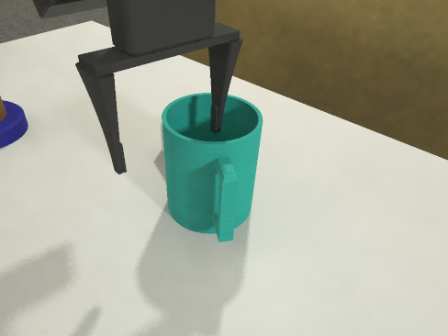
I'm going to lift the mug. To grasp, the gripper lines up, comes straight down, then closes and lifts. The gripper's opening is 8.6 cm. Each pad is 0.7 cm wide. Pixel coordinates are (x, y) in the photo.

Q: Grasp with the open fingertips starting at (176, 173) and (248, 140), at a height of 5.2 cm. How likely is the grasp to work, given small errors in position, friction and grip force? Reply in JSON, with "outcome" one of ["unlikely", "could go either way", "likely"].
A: {"outcome": "unlikely"}
